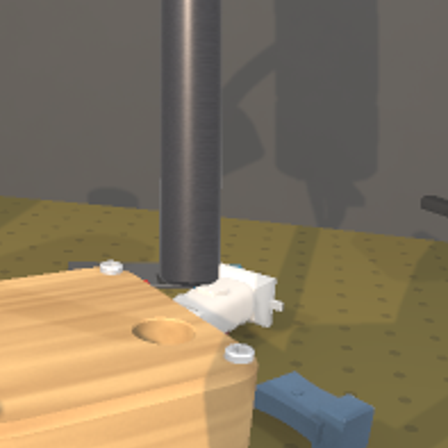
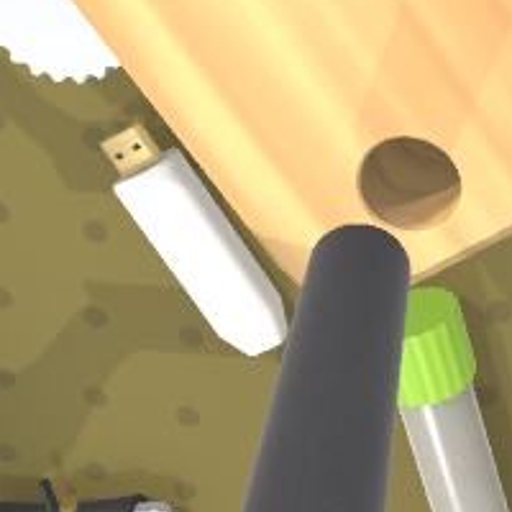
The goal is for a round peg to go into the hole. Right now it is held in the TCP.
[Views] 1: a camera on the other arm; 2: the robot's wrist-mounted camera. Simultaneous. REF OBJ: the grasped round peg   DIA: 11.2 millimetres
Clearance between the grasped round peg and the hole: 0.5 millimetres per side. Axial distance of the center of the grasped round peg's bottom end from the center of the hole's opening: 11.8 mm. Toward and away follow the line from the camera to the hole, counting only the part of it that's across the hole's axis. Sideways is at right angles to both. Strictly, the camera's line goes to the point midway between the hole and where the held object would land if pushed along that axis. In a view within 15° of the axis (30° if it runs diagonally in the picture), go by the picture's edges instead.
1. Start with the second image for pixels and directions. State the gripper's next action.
Swing the round peg's tail end 6.6° left and 6.3° farther from the camera, pivoting on its tip. Shift the round peg 1.4 mm right and 5.1 mm closer to the camera. Then push it straight in.
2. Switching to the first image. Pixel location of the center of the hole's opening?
[164, 330]
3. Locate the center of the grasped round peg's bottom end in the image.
[189, 281]
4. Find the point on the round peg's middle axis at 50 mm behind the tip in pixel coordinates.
[191, 8]
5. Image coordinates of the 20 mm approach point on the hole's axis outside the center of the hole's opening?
[170, 232]
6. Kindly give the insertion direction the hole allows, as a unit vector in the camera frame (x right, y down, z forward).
[-0.05, 0.94, 0.33]
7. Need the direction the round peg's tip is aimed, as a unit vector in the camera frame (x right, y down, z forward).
[0.00, 0.98, 0.18]
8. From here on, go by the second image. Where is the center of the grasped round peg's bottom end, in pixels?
[360, 266]
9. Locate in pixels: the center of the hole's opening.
[409, 186]
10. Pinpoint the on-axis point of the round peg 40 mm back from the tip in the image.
[318, 489]
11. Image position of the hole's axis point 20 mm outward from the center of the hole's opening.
[371, 272]
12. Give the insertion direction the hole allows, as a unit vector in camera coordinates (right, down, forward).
[0.14, -0.43, 0.89]
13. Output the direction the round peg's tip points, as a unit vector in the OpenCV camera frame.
[-0.01, -0.39, 0.92]
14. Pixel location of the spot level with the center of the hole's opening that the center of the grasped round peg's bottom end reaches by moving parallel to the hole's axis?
[383, 216]
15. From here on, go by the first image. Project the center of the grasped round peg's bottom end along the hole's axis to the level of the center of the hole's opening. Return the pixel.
[185, 339]
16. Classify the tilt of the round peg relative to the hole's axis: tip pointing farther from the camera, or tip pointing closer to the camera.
closer
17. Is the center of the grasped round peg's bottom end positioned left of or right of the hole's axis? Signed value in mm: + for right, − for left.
+4.2
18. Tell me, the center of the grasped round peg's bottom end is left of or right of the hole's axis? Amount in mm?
right, 4.2 mm
